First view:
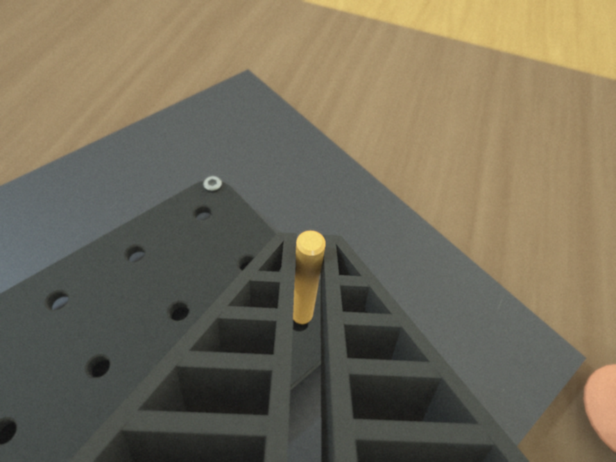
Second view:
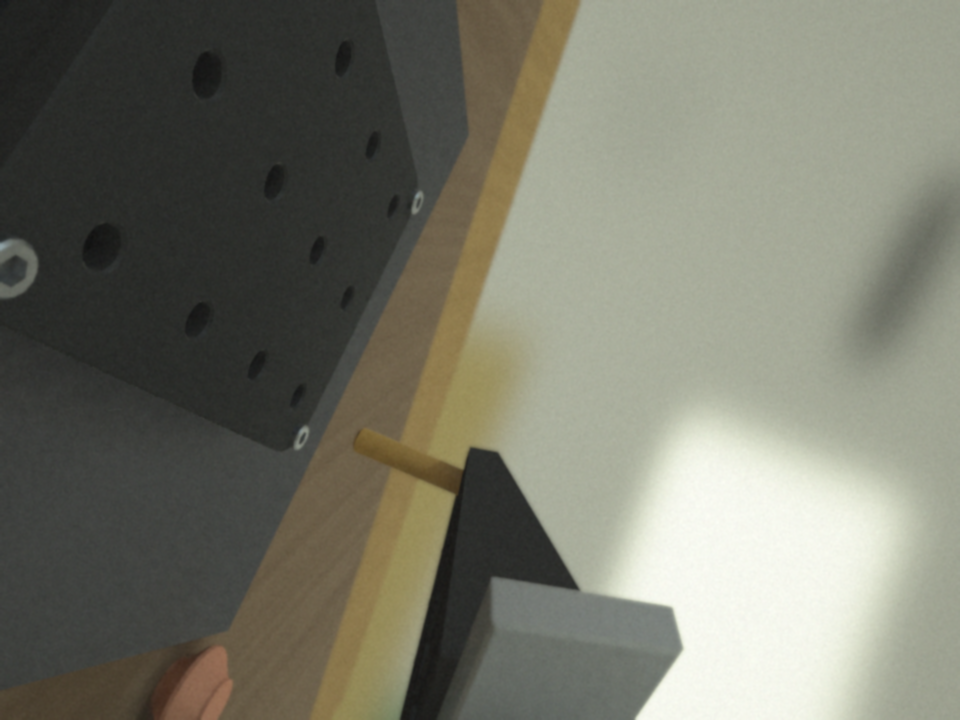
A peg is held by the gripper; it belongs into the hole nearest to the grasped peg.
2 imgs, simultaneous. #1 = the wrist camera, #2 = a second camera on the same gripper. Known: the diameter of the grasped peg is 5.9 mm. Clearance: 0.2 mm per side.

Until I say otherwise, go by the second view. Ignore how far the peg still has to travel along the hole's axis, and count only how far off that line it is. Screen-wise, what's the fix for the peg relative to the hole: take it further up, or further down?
Take it further up on the screen.
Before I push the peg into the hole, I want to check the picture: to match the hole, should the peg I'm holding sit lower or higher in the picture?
higher
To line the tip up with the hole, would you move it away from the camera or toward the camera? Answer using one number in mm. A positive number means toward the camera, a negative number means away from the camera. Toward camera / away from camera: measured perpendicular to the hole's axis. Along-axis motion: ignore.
-3.7
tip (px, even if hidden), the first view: [302, 314]
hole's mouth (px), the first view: [299, 321]
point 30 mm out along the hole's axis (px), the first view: [304, 278]
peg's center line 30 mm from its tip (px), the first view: [308, 261]
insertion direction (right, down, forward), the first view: [-0.06, 0.54, 0.84]
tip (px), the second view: [357, 438]
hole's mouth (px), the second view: [298, 396]
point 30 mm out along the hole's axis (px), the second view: [411, 444]
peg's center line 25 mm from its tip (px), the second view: [456, 480]
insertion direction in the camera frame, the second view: [-0.92, -0.37, 0.14]
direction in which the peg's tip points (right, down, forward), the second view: [-0.92, -0.37, 0.14]
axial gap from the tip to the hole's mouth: 18.6 mm
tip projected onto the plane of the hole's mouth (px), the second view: [286, 408]
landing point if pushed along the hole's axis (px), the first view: [299, 337]
